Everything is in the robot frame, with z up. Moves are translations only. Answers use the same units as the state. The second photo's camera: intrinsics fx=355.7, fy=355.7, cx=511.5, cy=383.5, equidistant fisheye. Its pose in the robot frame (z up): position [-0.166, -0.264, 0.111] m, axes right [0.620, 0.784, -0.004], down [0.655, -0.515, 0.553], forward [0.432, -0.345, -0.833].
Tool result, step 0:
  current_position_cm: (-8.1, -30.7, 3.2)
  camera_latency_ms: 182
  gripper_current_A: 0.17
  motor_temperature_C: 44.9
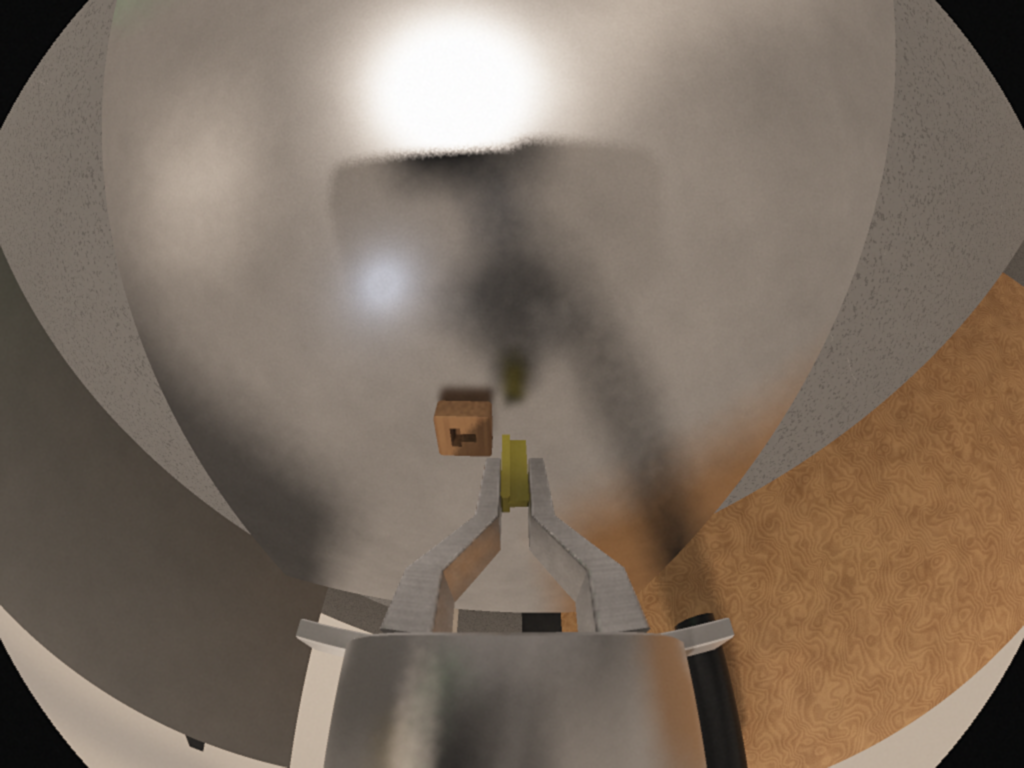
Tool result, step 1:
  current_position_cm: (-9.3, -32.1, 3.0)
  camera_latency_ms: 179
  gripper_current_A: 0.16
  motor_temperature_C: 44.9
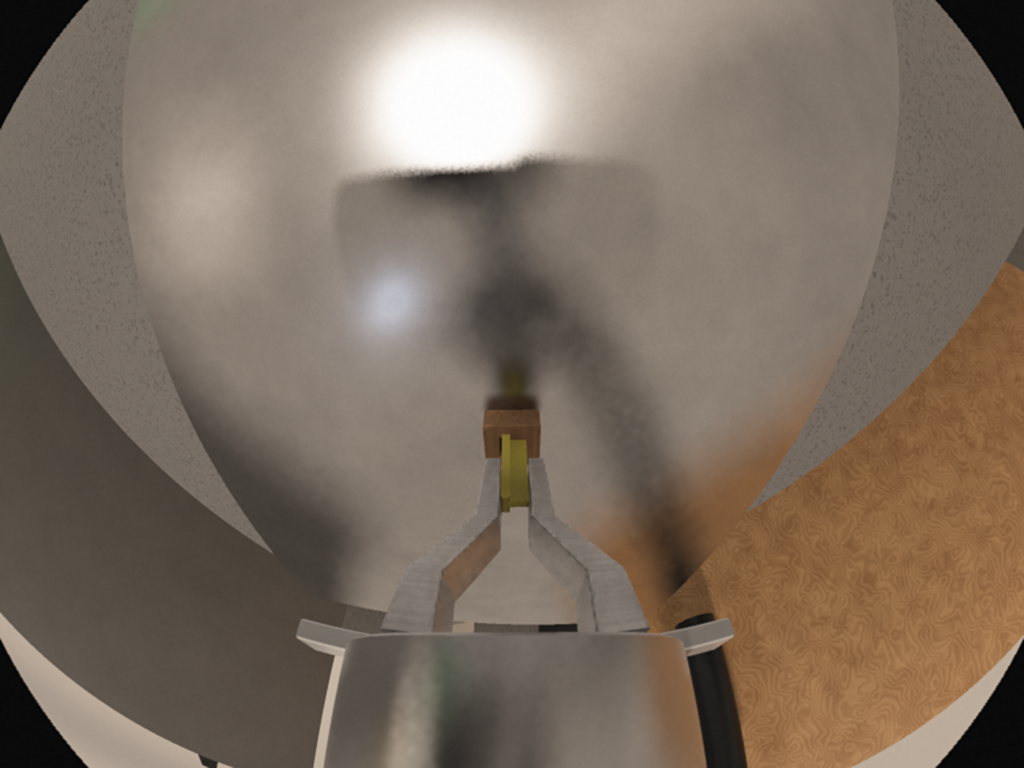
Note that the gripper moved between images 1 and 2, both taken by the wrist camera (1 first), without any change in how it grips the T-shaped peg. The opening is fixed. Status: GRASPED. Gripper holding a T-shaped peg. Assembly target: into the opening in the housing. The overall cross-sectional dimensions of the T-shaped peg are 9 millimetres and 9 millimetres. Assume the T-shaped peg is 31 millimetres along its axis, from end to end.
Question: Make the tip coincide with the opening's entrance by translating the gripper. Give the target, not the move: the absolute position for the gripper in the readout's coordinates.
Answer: (-9.1, -32.4, 2.9)
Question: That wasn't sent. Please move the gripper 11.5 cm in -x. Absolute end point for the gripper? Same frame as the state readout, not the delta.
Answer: (-20.8, -32.1, 3.0)
